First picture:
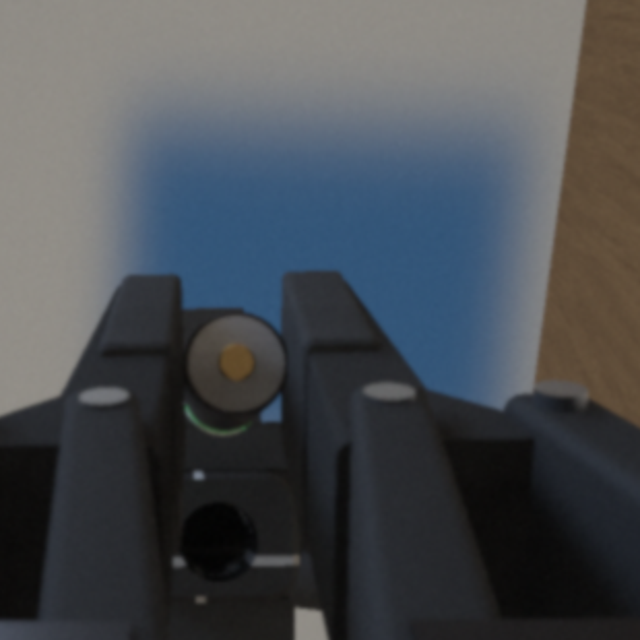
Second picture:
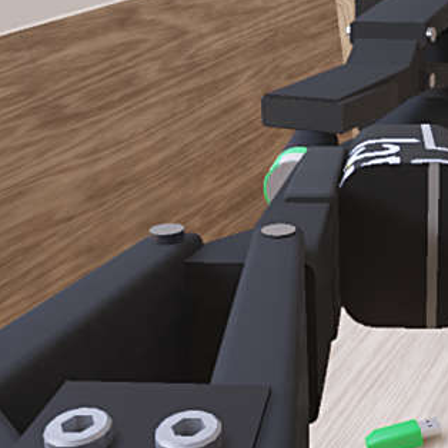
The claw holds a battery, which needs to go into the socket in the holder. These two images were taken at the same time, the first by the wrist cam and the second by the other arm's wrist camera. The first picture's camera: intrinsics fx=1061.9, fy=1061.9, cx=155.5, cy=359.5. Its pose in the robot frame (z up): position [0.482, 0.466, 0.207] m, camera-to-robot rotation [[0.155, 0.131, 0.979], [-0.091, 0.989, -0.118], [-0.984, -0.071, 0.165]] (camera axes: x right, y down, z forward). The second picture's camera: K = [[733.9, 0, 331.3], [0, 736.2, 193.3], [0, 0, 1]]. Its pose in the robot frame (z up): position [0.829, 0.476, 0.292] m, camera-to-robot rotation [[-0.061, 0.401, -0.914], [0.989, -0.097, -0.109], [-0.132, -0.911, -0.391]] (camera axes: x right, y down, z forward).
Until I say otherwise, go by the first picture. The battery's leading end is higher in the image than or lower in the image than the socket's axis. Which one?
Higher
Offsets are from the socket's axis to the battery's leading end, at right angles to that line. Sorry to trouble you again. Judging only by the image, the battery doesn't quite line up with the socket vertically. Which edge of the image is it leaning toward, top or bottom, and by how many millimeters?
Top, 26.4 mm
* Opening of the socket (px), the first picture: [218, 541]
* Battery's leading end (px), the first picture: [222, 395]
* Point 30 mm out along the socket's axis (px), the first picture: [225, 551]
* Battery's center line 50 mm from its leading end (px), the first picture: [236, 363]
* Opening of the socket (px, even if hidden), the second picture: [408, 193]
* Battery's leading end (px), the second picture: [293, 189]
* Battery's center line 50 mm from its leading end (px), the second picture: [315, 144]
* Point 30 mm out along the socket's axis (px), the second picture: [405, 161]
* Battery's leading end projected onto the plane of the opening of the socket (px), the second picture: [290, 197]
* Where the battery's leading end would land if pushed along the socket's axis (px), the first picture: [220, 399]
